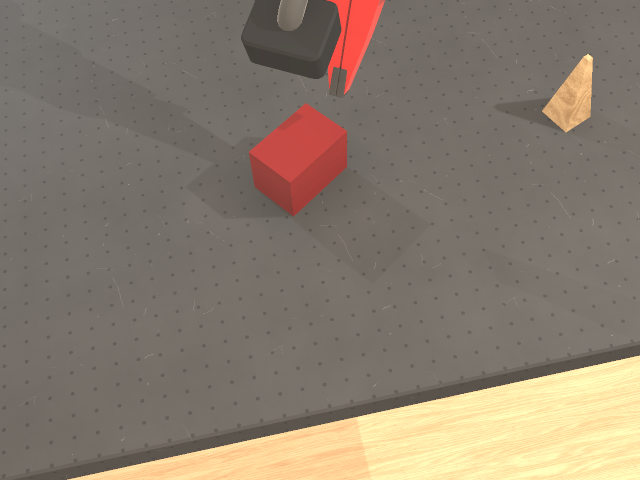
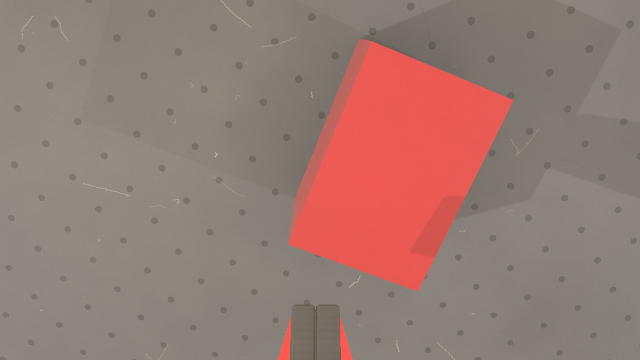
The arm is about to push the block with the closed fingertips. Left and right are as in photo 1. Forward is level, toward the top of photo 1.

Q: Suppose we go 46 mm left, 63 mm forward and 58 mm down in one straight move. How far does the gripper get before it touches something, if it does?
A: All the way
